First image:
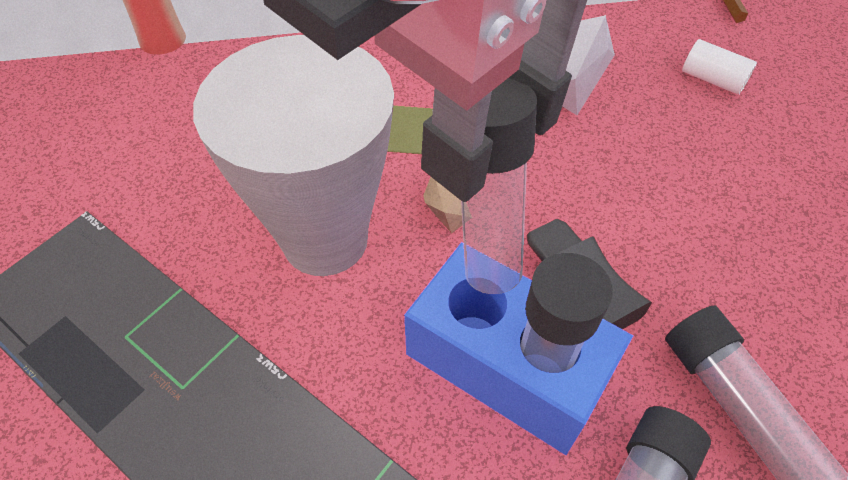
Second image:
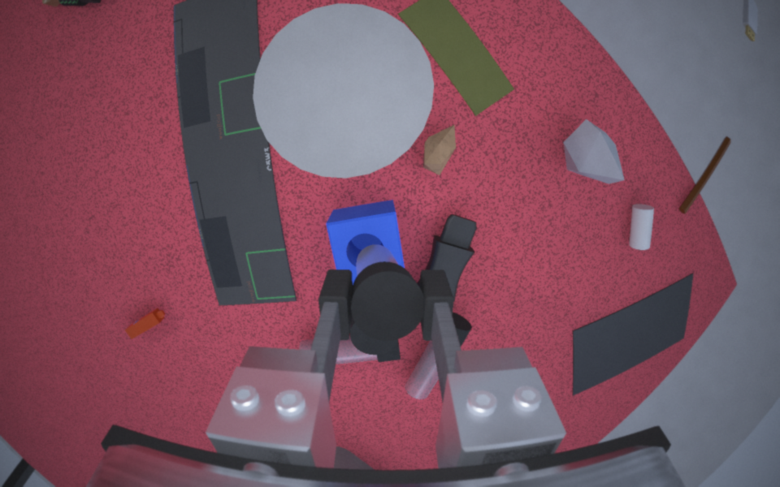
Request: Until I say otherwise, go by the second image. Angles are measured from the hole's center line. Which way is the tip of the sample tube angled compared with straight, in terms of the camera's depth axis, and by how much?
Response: Away from the camera, 10.3°
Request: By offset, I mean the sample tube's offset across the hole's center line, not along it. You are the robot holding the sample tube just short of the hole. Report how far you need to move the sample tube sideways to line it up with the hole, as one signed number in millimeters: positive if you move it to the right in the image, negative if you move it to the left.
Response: -5 mm
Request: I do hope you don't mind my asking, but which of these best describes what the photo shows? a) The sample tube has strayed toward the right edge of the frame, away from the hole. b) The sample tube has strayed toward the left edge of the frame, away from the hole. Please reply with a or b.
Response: a
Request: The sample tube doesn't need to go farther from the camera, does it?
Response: No, it doesn't.
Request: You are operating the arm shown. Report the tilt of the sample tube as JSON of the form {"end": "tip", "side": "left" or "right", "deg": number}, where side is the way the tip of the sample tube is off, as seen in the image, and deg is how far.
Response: {"end": "tip", "side": "left", "deg": 3.0}
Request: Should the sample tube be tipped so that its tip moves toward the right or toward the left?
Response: Its tip should move toward the right.
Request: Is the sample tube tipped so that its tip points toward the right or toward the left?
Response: Its tip points toward the left.
